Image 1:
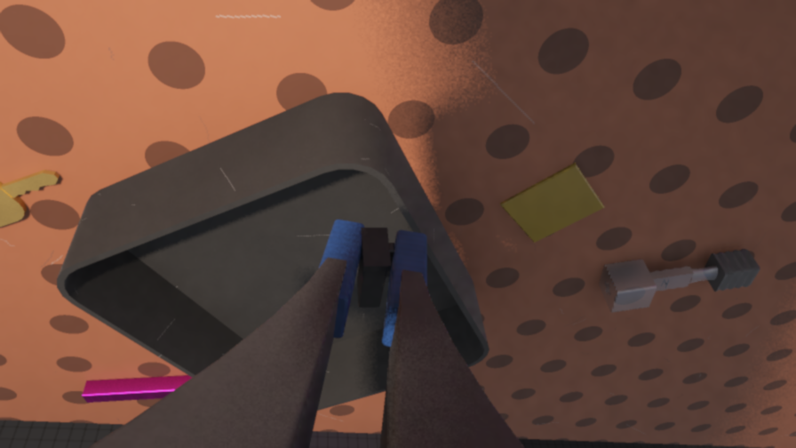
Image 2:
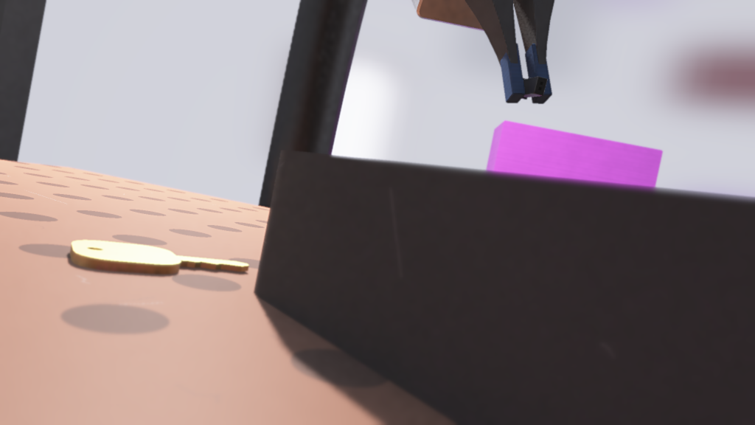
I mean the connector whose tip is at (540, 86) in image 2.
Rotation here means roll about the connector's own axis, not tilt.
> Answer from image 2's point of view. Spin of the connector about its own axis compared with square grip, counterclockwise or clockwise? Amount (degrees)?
12° clockwise
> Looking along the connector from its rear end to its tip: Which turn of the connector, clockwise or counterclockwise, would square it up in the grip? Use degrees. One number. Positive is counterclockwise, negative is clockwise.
-12
